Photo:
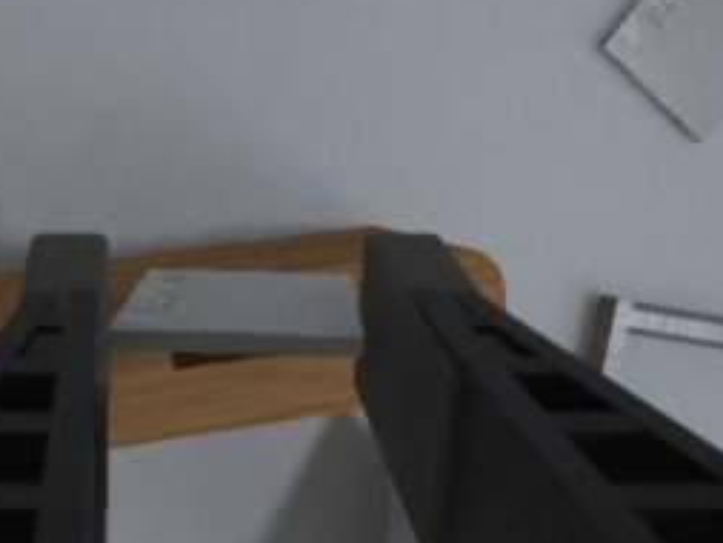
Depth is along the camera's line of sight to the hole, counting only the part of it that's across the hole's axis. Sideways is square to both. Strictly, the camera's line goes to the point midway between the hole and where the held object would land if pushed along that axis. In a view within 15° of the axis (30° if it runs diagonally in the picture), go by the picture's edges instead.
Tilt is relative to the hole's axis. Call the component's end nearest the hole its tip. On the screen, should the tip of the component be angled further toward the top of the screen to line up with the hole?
No
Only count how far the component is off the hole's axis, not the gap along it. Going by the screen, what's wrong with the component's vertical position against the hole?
It's high
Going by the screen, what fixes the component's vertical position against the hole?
Bring it lower
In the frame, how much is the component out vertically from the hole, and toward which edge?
5.8 mm, toward the top edge
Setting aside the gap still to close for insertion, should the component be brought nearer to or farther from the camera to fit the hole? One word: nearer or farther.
farther
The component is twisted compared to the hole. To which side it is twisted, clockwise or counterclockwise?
Clockwise
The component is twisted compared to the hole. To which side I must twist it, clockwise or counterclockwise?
Counterclockwise
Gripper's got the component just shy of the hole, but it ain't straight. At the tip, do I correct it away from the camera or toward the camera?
Toward
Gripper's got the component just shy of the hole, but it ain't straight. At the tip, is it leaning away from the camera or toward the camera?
Away
